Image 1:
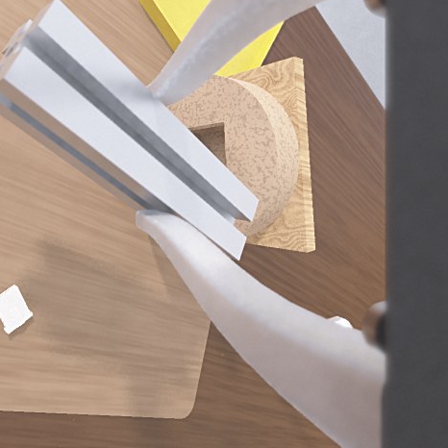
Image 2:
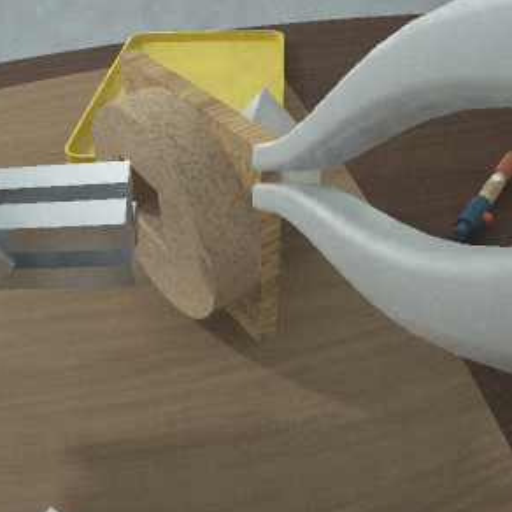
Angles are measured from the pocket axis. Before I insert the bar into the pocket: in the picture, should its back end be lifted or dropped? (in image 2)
Dropped
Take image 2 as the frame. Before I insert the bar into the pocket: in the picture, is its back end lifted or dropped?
Lifted
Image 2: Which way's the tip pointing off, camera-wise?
Toward the camera.
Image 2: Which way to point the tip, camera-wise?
Away from the camera.
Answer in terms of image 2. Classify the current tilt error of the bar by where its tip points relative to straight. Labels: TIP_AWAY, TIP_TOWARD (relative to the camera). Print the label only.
TIP_TOWARD
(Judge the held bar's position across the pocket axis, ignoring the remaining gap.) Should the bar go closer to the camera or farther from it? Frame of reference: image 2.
Farther
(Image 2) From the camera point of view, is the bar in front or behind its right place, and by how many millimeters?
In front, 44.1 mm
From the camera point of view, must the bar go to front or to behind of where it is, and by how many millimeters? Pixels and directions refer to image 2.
To behind, 44.1 mm
